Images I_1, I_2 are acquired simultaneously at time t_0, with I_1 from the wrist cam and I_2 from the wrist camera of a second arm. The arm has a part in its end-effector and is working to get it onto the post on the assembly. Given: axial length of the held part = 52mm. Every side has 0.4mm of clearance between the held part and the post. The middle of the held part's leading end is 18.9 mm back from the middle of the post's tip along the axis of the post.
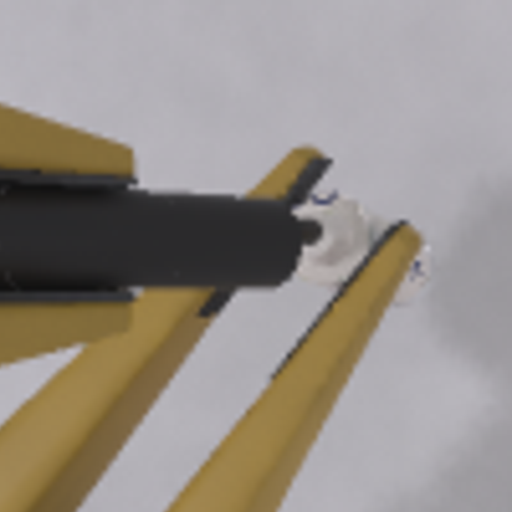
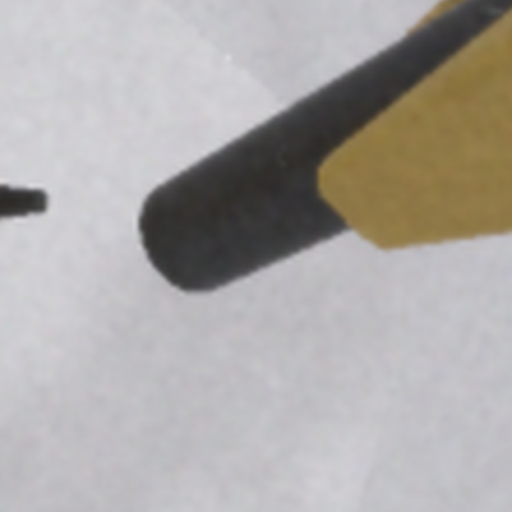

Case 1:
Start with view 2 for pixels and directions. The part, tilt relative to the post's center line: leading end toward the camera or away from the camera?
Away
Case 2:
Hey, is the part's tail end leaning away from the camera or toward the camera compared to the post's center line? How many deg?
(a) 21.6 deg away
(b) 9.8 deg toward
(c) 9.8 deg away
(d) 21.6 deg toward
d
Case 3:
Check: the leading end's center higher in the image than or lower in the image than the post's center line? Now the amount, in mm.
Lower, 3.7 mm
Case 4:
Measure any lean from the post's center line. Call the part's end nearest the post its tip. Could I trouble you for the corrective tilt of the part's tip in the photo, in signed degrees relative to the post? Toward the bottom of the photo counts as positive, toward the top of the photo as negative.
-19.1°
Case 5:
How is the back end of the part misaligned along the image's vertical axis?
Tilted up
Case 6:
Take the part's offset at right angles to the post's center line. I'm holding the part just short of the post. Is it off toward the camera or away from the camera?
It's off toward the camera.
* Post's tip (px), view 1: [295, 226]
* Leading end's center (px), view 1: [269, 243]
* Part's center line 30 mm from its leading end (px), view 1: [80, 238]
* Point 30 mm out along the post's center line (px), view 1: [234, 200]
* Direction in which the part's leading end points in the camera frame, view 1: [0.75, 0.01, 0.66]
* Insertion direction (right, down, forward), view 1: [0.35, 0.08, 0.93]
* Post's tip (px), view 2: [41, 201]
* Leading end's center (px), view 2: [186, 237]
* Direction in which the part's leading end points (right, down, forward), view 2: [-0.48, 0.33, 0.82]
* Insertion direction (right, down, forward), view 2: [-0.79, 0.00, 0.62]
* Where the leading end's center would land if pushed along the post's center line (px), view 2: [29, 236]
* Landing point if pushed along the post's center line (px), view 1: [305, 255]
